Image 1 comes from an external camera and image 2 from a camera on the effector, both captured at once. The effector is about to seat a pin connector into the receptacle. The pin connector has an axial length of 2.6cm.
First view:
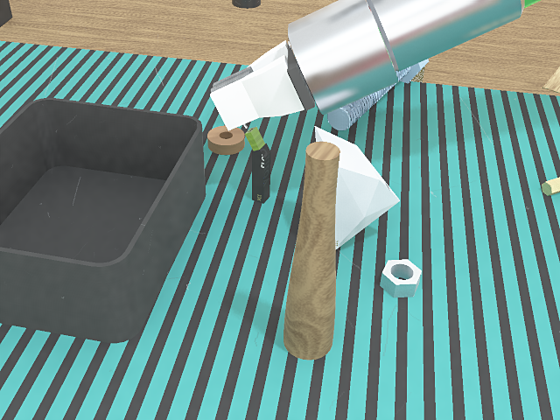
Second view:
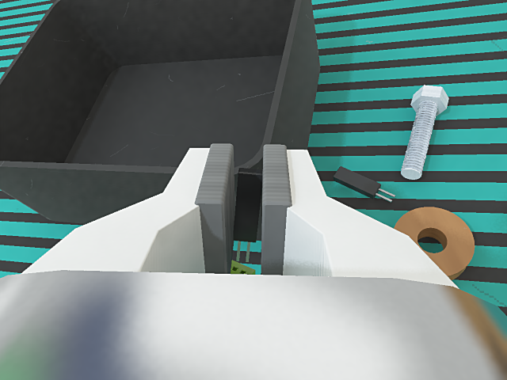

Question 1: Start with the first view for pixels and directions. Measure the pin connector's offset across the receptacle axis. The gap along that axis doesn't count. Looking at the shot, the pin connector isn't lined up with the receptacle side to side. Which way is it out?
Left

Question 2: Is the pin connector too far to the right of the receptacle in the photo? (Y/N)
N

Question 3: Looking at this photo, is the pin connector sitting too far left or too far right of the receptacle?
It's sitting too far left.

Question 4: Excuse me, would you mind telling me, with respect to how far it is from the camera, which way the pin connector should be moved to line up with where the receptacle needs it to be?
Nearer the camera

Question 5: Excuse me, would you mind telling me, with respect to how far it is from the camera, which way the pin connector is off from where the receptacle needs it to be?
Too far from the camera
